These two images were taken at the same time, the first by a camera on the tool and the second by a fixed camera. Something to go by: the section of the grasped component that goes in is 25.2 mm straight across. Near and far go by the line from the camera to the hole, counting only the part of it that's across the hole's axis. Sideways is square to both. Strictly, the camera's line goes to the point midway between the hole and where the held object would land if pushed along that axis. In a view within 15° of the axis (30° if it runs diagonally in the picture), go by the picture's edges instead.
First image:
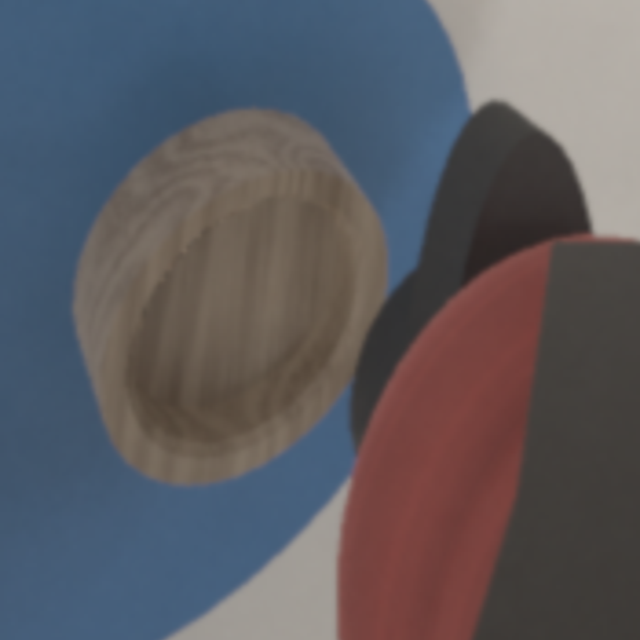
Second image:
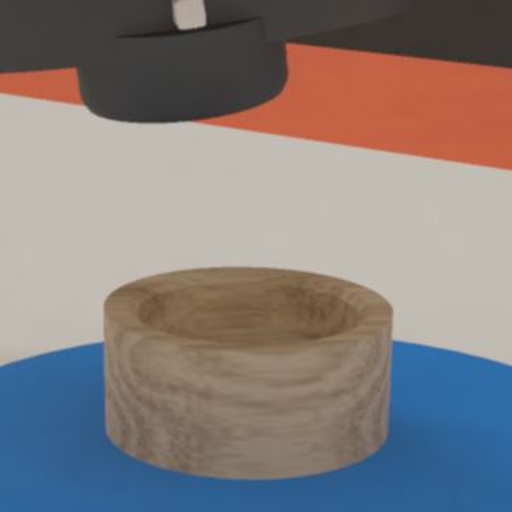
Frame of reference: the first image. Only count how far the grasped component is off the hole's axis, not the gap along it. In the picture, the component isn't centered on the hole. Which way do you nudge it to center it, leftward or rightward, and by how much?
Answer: Leftward, 15.1 mm
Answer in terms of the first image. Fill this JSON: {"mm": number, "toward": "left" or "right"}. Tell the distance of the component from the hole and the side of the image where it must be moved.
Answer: {"mm": 15.1, "toward": "left"}
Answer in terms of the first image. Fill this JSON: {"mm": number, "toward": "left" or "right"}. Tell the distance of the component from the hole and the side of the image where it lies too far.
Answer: {"mm": 15.1, "toward": "right"}
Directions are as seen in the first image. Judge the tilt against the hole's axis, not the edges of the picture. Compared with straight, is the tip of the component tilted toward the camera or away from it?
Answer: The tip is tilted 8° away from the camera.
